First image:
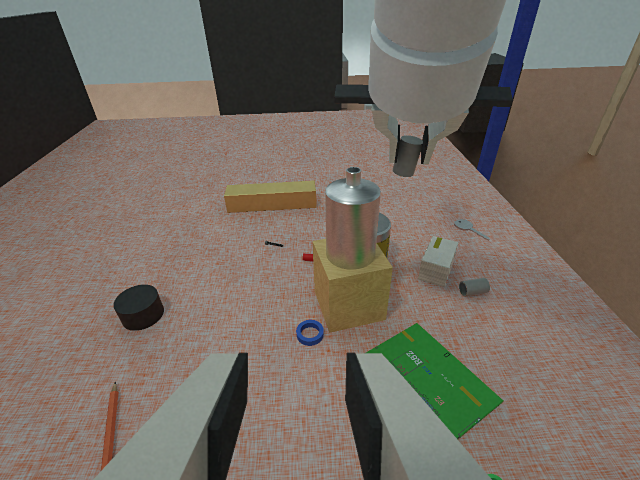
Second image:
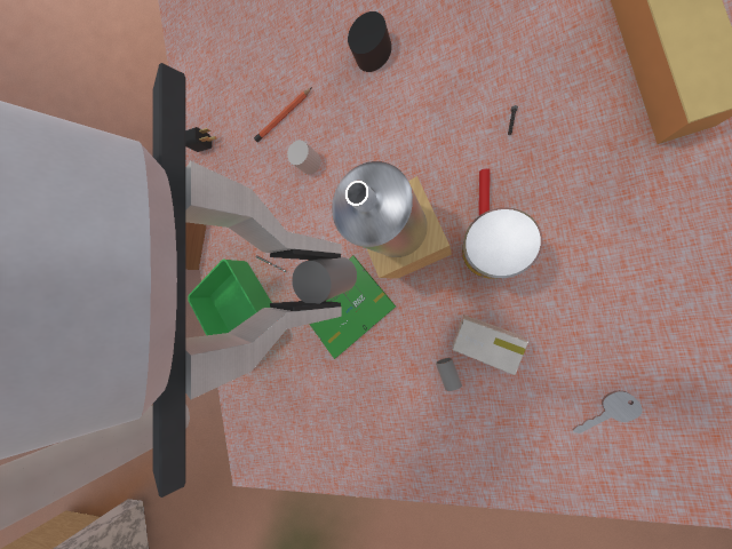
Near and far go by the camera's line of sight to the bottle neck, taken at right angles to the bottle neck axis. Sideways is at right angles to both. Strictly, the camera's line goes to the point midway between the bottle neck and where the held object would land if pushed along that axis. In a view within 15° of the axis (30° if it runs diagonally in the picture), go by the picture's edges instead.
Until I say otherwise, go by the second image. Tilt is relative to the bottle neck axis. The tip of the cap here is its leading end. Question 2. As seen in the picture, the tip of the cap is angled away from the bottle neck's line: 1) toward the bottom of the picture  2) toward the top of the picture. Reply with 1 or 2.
2

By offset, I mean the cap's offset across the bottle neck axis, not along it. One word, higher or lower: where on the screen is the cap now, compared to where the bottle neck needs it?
lower

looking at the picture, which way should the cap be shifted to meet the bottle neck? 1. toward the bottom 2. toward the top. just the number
2

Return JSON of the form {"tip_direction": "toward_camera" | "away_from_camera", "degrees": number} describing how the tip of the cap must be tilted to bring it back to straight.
{"tip_direction": "toward_camera", "degrees": 4}

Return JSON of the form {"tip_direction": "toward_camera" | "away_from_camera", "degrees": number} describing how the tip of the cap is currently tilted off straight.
{"tip_direction": "away_from_camera", "degrees": 4}
